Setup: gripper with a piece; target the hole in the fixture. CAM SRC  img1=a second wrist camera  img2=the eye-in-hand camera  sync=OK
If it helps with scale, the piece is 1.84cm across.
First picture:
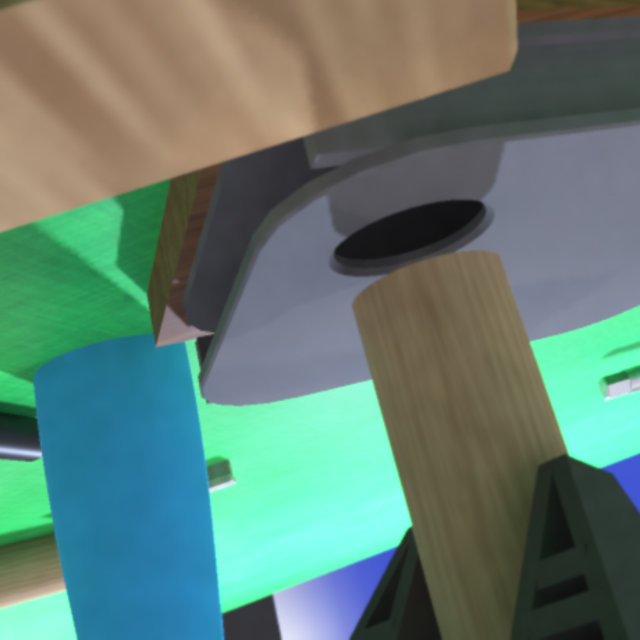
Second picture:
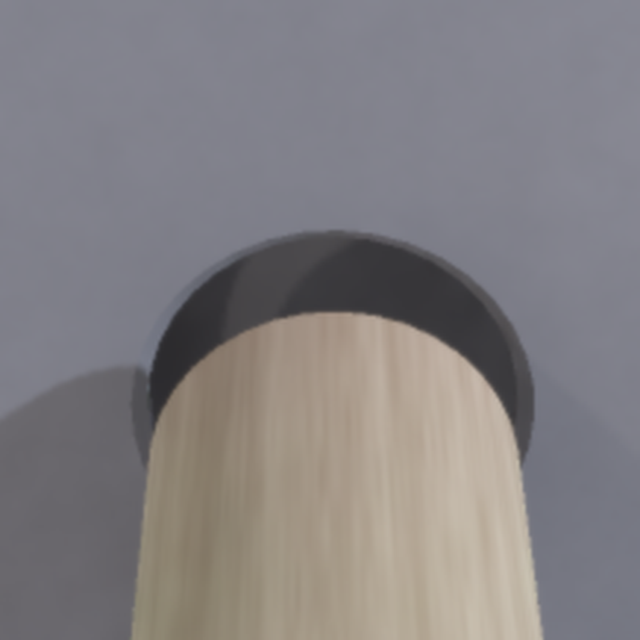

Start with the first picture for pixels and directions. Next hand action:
It's lined up and straight, so guide it straight in.

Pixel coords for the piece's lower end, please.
(427, 284)

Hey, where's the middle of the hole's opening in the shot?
(413, 240)

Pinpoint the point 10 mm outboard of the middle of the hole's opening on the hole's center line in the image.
(437, 317)

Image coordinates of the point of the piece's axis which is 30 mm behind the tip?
(510, 549)

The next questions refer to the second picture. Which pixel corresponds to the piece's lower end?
(333, 475)

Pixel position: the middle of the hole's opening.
(332, 410)

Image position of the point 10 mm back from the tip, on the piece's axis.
(335, 604)

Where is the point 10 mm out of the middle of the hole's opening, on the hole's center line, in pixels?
(334, 528)

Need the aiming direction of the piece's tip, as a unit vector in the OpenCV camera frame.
[0.00, -0.32, 0.95]

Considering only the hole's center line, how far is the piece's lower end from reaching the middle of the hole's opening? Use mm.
6 mm

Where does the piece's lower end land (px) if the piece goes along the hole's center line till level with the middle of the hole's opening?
(332, 408)

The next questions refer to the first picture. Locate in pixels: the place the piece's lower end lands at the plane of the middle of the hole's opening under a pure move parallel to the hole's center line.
(413, 240)
